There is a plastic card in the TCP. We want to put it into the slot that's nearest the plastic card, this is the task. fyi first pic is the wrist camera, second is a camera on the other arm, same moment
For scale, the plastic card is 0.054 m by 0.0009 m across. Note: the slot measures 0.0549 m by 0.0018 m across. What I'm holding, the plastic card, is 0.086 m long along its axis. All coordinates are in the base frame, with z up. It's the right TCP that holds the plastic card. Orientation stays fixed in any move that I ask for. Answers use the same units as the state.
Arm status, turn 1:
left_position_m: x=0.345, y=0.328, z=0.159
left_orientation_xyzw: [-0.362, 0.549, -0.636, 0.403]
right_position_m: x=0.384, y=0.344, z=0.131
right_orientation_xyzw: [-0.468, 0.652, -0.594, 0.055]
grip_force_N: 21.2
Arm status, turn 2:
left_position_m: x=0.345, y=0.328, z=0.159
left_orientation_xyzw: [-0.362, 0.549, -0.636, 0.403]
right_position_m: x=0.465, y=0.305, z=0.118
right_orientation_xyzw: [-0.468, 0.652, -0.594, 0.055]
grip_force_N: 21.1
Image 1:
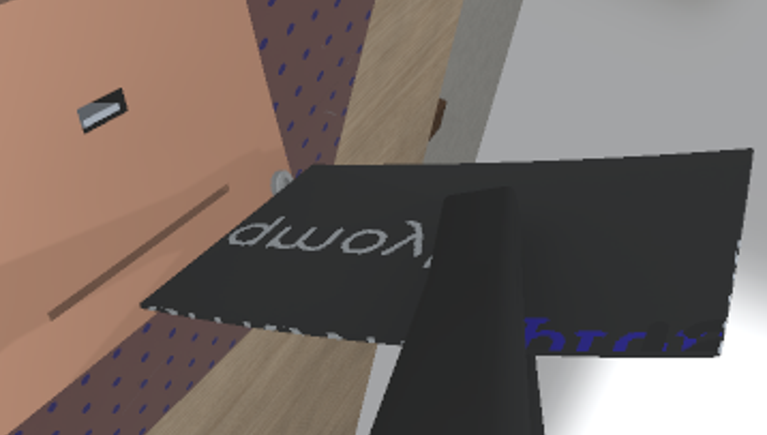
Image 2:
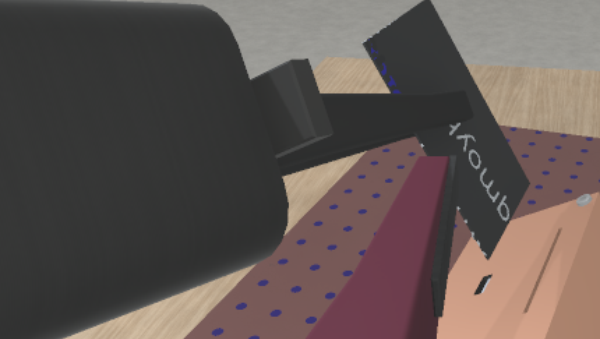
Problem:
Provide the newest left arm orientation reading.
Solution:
[-0.362, 0.549, -0.636, 0.403]

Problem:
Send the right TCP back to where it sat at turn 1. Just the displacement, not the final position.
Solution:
x=-0.081, y=0.039, z=0.013

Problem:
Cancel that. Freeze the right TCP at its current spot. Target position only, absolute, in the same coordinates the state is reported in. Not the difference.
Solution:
x=0.465, y=0.305, z=0.118
